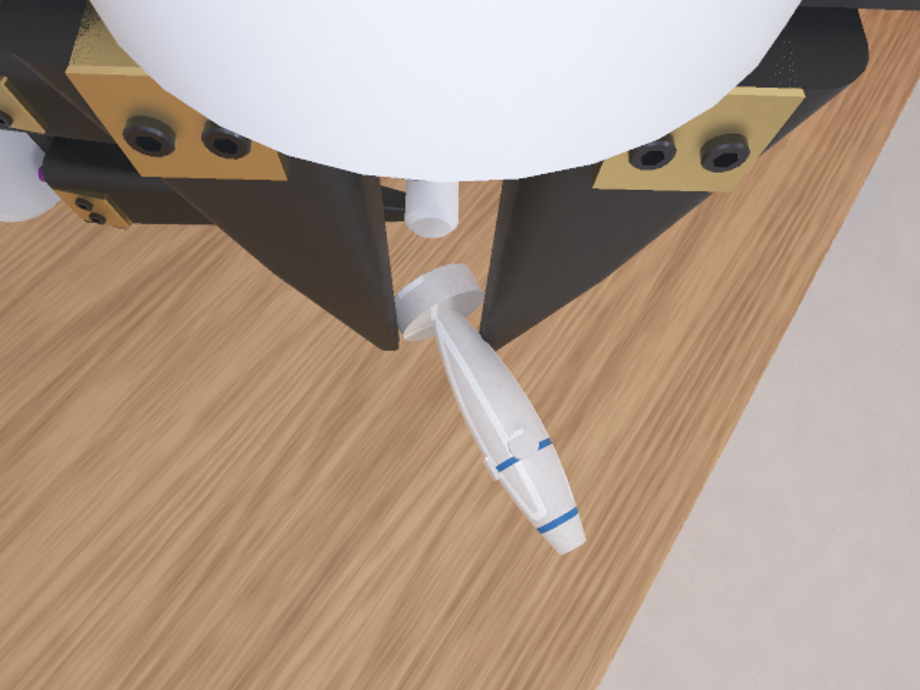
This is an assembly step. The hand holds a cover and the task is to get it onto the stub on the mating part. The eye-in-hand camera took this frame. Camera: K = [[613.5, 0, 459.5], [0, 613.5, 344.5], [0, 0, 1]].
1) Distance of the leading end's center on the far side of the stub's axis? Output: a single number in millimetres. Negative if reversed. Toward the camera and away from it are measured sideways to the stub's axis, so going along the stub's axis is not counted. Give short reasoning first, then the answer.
Leading end at (429, 289), stub at (431, 228)
Gap along the axis ≈ 17.4 mm
Pushed straight on, it lands at (430, 232)
Its miss has a component of 4.7 px to the far side
Scale that way ≈ 1.89 px/mm
Offset = 4.7 / 1.89 = 2.5 mm
Final answer: 2.5

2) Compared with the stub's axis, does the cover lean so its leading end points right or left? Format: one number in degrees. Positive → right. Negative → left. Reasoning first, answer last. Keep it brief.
Leading end at (429, 289)
50 mm back along its center line: (522, 456)
If it were straight, that would be at (424, 479)
The difference has a component of 97.8 px right
At about 4.1 px/mm, that's 97.8 / 4.1 = 23.9 mm
Its back end leans asin(23.9 / 50) = 29° that way, so its leading end points left
Final answer: -29
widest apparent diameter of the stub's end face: 39 px
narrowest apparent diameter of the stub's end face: 20 px
